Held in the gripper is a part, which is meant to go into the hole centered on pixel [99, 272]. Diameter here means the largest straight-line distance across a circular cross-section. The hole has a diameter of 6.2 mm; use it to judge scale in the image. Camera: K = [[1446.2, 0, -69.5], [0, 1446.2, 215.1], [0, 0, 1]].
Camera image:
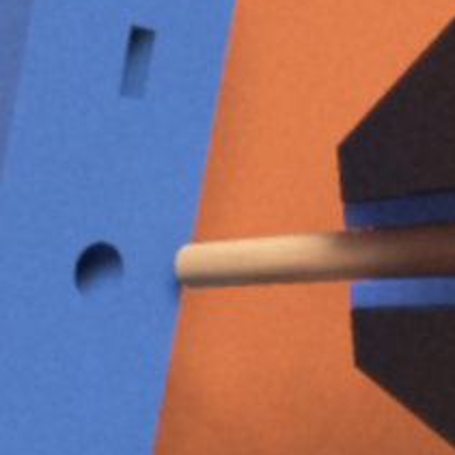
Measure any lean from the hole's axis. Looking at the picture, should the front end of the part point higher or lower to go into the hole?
higher
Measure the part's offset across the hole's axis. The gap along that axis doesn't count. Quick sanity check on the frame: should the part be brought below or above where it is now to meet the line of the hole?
Below
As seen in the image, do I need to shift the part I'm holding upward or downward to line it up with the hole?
downward
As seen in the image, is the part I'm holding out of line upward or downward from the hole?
upward
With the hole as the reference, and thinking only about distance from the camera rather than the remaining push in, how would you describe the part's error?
Further from the camera than the target
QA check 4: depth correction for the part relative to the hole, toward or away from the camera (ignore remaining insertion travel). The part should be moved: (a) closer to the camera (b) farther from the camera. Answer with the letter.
a
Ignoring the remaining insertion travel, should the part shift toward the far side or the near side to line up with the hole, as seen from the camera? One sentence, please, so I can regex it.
It should shift toward the near side.
